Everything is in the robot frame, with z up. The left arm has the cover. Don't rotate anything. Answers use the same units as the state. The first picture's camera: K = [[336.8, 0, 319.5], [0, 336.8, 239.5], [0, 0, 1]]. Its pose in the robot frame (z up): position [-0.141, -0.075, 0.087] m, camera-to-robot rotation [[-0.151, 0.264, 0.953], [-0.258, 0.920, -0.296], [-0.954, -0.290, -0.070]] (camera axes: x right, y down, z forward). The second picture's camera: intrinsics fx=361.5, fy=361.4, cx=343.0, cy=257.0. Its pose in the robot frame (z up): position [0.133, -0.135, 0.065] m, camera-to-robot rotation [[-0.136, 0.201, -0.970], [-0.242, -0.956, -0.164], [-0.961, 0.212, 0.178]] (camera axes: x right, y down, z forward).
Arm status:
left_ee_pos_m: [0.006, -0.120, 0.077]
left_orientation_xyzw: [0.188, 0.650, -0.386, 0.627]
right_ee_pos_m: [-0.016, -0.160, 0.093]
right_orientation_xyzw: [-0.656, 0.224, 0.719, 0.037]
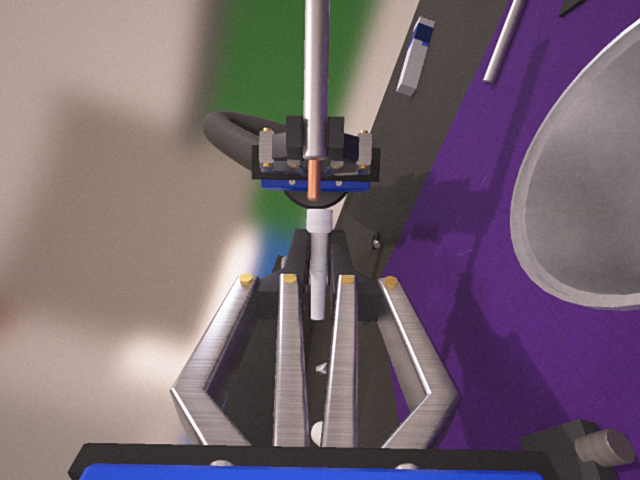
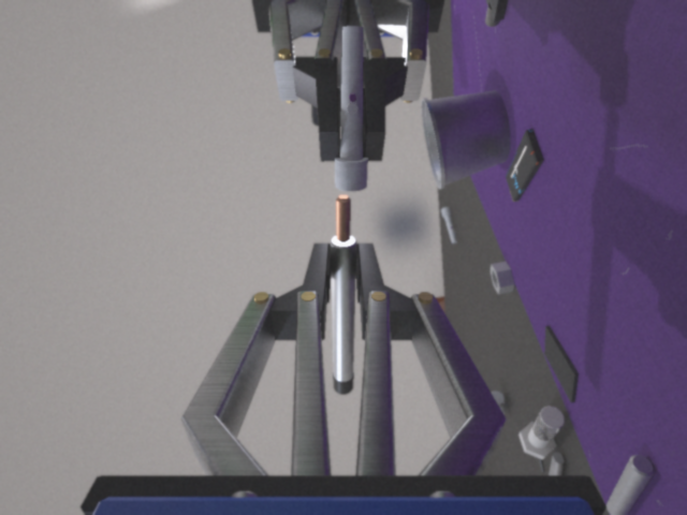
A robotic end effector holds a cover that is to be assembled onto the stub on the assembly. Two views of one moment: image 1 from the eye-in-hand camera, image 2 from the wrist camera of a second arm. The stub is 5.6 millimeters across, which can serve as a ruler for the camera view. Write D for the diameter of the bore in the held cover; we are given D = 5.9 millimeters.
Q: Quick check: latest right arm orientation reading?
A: [-0.656, 0.224, 0.719, 0.037]

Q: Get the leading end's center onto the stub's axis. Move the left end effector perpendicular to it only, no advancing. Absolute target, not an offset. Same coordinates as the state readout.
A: [0.006, -0.119, 0.080]

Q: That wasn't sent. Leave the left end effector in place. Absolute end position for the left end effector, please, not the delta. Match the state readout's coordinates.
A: [0.006, -0.120, 0.077]
